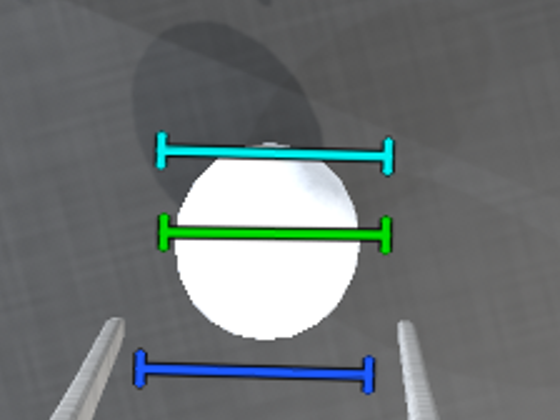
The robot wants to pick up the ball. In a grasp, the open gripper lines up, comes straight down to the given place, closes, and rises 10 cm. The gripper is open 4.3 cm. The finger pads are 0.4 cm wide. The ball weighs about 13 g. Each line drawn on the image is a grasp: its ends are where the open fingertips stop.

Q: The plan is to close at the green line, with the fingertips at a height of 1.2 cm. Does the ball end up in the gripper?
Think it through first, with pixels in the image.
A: Open fingertips: (163, 232) and (385, 235)
Way in: clear.
The fingers overlap it by 2.3 cm from their tips.
Width at the pads: 3.3 cm
Once gripped, the pads press on it head-on.
Weight: about 13 g
Center of mass: (267, 238), 0.1 cm horizontally from the middle of where it's gripped
The pads can hold that.
Answer: Yes.
